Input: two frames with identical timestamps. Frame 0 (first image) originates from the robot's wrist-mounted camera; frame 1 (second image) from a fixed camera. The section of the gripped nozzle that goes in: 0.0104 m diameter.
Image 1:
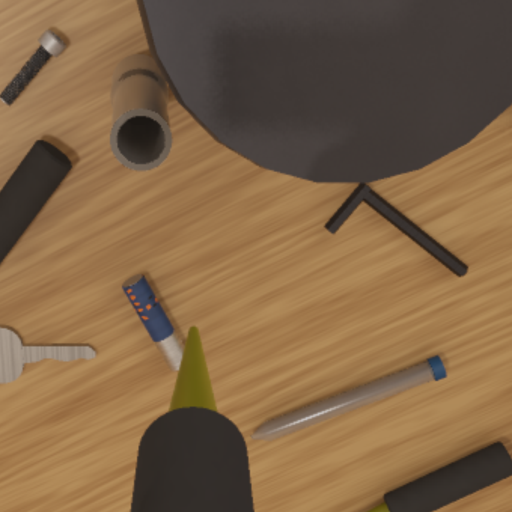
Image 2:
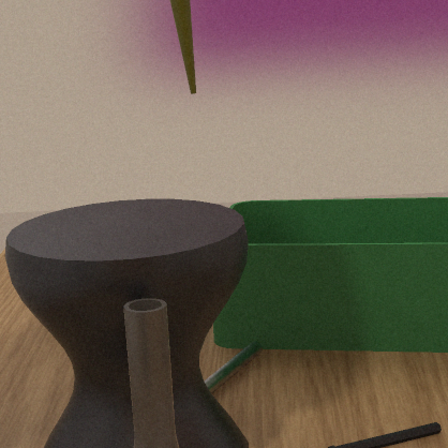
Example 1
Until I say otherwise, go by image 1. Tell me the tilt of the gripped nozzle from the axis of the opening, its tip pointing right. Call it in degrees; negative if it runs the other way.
4
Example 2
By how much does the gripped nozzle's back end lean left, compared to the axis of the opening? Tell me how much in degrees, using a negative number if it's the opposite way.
4
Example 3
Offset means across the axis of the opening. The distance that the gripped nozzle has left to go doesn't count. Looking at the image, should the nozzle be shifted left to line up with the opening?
Yes
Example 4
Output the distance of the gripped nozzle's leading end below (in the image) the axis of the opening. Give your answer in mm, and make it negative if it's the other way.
22
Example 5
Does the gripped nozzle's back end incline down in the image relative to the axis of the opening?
no
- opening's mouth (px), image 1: (141, 140)
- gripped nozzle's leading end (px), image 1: (193, 330)
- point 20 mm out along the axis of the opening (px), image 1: (141, 157)
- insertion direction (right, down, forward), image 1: [-0.06, -0.43, 0.90]
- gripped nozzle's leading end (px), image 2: (193, 93)
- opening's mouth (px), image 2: (145, 305)
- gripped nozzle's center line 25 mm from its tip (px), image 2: (183, 21)
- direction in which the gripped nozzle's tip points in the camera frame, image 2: [0.16, 0.90, 0.40]
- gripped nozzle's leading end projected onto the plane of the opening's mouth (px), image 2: (204, 304)
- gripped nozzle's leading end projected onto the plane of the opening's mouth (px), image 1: (176, 215)
